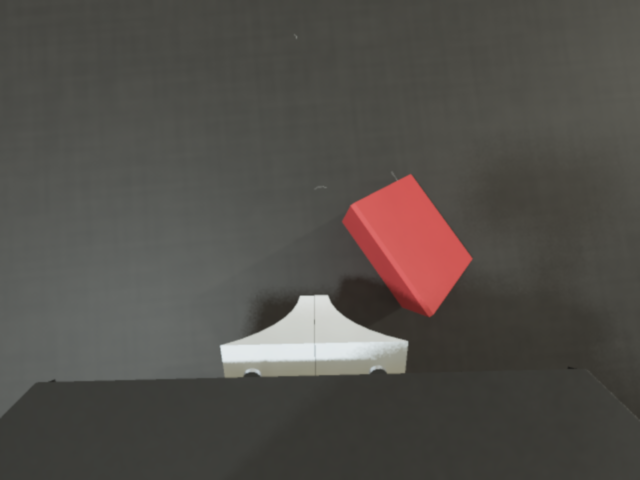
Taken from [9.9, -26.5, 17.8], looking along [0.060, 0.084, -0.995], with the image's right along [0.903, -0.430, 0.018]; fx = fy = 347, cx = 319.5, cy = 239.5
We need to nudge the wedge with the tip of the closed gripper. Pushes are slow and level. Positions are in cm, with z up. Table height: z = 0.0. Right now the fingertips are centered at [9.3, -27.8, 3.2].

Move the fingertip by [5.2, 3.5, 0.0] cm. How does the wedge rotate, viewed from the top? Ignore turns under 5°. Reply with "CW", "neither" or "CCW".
CW

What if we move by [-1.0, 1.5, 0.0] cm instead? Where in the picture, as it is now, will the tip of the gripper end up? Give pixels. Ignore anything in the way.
[276, 289]

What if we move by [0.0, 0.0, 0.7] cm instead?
[314, 312]
